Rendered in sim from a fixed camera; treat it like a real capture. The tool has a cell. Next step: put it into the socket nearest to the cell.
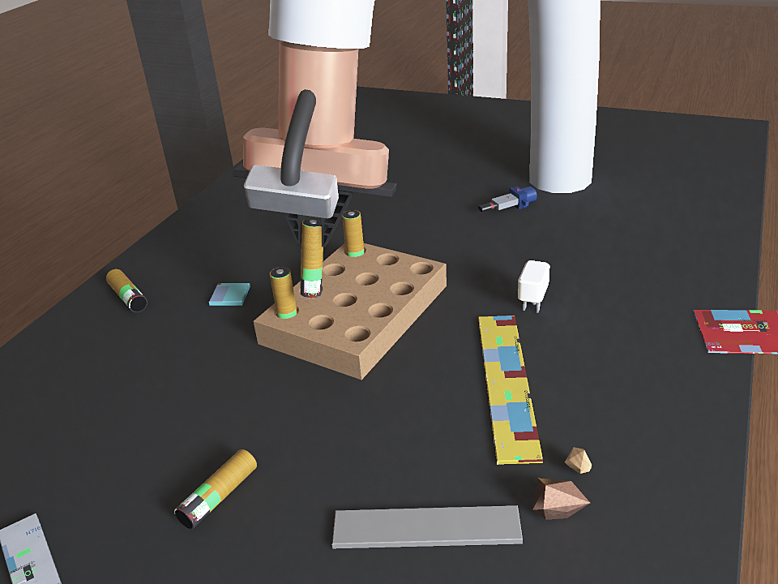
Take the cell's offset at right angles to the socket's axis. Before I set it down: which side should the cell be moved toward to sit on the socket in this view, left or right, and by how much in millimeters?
Right, 5.4 millimeters

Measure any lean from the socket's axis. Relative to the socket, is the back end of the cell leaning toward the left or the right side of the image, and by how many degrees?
Toward the right side, 9 degrees

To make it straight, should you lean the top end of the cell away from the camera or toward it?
toward

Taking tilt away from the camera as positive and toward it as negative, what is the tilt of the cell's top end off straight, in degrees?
+7°

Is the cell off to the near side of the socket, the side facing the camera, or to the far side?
far

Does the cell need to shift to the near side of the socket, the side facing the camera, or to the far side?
near

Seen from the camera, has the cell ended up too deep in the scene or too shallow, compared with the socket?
Too deep
